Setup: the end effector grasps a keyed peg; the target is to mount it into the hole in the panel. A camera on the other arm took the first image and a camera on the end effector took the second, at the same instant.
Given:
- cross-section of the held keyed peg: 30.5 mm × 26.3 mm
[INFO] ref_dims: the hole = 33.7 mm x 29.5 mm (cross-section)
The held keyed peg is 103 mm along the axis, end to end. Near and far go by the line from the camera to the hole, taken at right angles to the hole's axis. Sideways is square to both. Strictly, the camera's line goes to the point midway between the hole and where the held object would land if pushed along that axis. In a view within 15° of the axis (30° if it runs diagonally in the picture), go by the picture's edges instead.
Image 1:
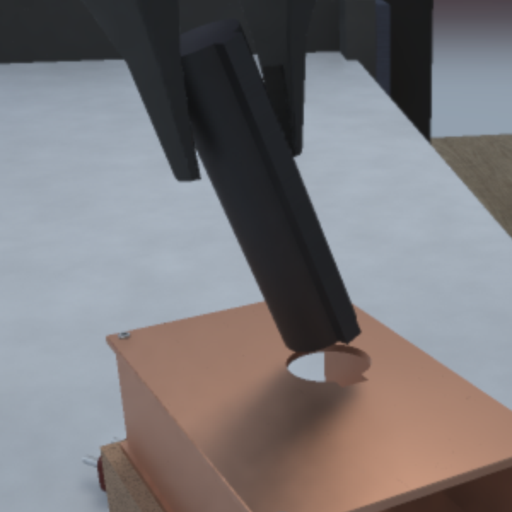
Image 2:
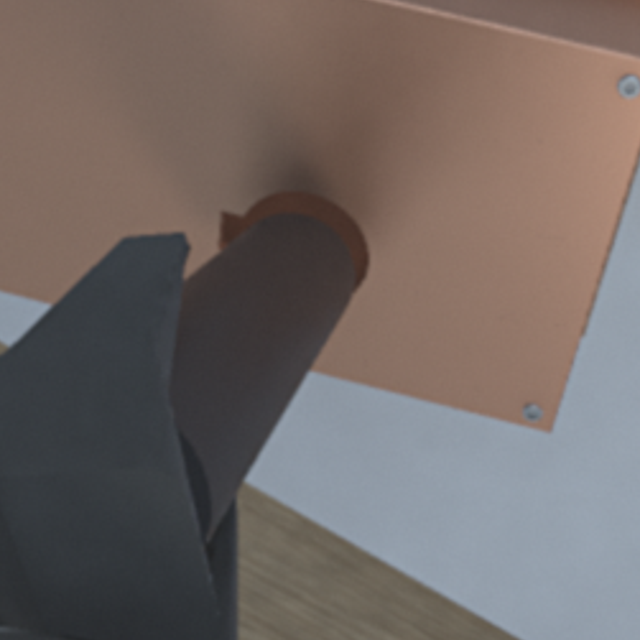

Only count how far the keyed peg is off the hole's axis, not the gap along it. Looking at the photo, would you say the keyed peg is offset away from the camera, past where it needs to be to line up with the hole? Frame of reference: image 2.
No
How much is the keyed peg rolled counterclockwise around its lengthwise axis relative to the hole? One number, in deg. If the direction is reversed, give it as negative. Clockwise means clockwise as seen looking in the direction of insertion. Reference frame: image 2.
+15
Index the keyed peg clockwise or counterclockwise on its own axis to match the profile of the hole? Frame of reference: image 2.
clockwise
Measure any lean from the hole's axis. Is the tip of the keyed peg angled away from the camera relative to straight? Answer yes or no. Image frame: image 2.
yes
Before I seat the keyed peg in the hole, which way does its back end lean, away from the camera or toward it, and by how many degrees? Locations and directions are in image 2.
Toward the camera, by 19 degrees.
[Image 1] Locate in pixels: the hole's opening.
(328, 362)
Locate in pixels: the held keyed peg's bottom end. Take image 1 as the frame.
(320, 328)
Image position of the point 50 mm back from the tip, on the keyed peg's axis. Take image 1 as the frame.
(265, 200)
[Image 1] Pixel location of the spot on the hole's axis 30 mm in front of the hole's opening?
(326, 280)
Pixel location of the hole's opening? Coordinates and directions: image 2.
(303, 250)
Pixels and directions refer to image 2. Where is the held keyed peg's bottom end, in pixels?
(292, 275)
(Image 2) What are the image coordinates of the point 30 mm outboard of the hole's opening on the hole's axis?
(260, 332)
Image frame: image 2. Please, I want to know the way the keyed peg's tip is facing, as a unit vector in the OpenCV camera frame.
[0.10, -0.20, 0.97]
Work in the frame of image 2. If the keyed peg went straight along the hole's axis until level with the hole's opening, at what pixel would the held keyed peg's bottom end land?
(308, 243)
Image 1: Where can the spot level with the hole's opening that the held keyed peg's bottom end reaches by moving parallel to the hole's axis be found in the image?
(321, 362)
